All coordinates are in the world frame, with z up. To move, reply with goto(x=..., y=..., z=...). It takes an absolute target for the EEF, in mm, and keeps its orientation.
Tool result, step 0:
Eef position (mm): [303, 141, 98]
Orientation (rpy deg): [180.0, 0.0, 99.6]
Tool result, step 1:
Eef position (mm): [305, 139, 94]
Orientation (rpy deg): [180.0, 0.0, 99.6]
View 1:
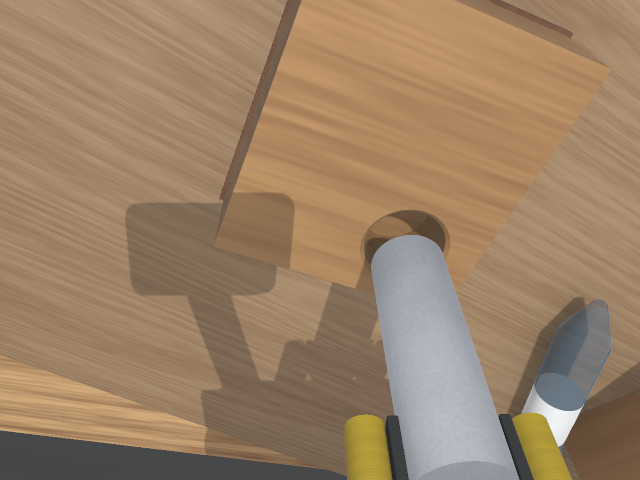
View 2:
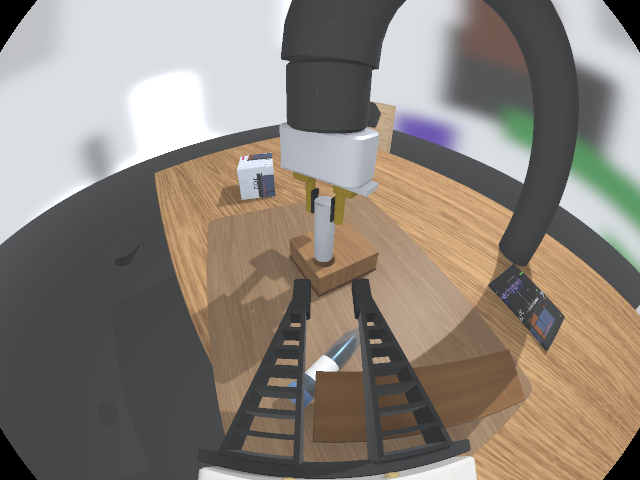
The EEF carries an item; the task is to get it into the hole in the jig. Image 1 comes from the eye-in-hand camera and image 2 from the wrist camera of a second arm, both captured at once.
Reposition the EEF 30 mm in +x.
goto(x=335, y=139, z=94)
